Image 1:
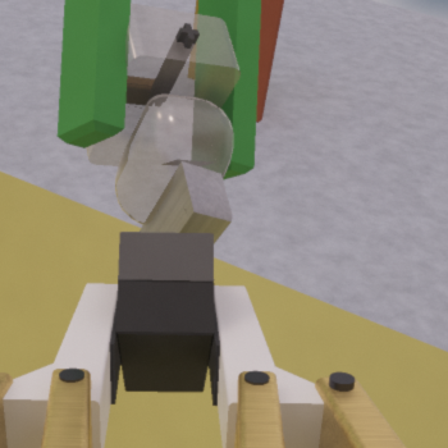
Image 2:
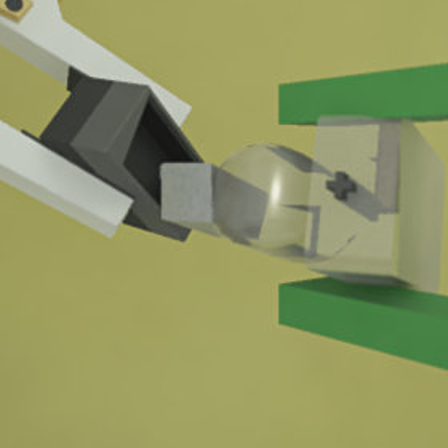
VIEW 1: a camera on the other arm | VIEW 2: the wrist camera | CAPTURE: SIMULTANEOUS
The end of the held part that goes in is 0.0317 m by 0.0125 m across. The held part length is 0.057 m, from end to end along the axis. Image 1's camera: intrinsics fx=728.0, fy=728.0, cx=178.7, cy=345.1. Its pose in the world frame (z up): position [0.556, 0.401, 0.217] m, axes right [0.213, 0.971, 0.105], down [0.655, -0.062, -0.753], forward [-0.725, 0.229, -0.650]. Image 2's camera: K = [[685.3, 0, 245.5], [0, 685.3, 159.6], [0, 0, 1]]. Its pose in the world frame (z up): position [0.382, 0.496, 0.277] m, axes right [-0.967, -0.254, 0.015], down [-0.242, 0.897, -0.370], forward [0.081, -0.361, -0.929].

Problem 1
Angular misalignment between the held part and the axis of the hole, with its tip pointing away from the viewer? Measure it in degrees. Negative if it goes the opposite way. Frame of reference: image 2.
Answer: -6
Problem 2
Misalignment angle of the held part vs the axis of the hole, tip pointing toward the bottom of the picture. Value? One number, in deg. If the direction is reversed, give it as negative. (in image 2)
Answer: +11
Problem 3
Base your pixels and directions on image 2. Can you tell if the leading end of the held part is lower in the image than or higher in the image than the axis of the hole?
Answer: lower
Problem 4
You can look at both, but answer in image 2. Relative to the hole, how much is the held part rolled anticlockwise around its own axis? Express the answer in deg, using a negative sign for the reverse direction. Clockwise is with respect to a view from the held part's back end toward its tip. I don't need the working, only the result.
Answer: +21
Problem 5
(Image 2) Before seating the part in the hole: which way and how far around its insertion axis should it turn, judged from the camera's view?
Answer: clockwise 21°
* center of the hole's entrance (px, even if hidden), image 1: (166, 273)
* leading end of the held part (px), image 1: (191, 245)
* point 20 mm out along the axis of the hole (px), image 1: (167, 202)
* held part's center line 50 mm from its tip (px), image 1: (153, 90)
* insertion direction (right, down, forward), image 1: [-0.01, 0.94, -0.35]
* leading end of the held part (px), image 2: (190, 203)
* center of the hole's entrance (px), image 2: (168, 168)
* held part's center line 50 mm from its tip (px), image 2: (390, 210)
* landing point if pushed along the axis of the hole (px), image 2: (162, 196)
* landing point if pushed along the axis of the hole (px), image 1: (191, 280)
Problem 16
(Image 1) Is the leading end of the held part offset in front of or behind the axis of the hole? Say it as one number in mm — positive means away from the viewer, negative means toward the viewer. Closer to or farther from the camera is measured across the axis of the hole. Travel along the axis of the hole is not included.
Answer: +3
